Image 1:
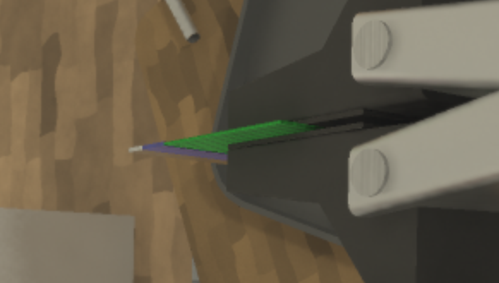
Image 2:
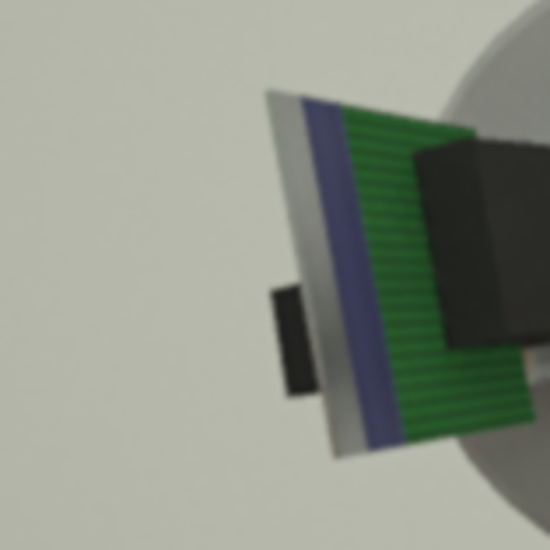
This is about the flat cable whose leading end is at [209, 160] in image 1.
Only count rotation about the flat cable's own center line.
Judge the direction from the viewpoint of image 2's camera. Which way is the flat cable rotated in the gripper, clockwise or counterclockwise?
counterclockwise
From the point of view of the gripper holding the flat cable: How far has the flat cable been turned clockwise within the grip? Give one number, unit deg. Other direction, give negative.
1.6
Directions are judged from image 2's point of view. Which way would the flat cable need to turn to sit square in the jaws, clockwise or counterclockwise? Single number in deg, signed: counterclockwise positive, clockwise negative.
-1.6
